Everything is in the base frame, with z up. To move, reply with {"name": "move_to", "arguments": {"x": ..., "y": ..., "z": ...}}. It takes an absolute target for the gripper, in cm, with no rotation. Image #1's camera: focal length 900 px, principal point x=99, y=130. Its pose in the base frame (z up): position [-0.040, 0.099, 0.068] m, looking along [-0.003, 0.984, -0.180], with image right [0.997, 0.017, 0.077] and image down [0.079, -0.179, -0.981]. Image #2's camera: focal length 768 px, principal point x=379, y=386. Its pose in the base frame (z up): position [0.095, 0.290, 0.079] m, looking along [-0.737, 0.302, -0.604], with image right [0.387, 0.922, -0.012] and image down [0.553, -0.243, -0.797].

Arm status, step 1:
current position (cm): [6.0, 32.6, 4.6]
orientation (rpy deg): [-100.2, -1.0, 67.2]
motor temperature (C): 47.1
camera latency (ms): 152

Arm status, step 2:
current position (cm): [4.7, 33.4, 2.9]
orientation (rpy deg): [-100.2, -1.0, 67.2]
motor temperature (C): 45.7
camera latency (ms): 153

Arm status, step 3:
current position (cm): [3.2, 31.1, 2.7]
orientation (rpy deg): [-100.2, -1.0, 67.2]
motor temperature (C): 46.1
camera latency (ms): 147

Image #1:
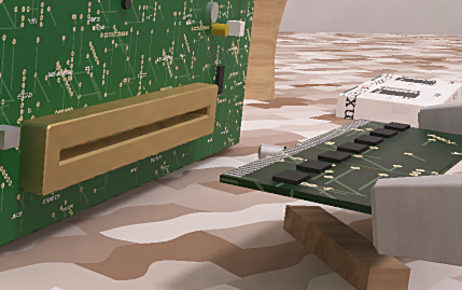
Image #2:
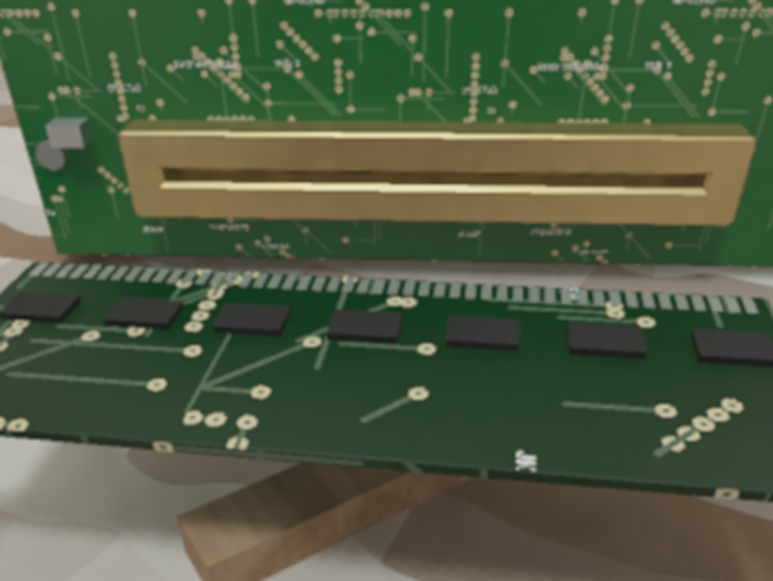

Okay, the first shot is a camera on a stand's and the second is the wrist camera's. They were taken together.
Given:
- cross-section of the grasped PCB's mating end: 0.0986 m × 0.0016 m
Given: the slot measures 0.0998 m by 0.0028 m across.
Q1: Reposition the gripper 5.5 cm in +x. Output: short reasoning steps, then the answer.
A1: Now at [3.2, 31.1, 2.7]
Move by [5.5, 0.0, 0.0]
x: 3.2 + 5.5 = 8.7
y: 31.1 + 0.0 = 31.1
z: 2.7 + 0.0 = 2.7
Final answer: {"name": "move_to", "arguments": {"x": 8.7, "y": 31.1, "z": 2.7}}
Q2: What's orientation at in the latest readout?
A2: [-100.2, -1.0, 67.2]
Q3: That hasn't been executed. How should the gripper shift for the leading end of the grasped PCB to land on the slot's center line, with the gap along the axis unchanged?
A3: {"name": "move_to", "arguments": {"x": 3.5, "y": 31.7, "z": 2.3}}
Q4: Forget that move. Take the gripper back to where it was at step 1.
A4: {"name": "move_to", "arguments": {"x": 6.0, "y": 32.6, "z": 4.6}}
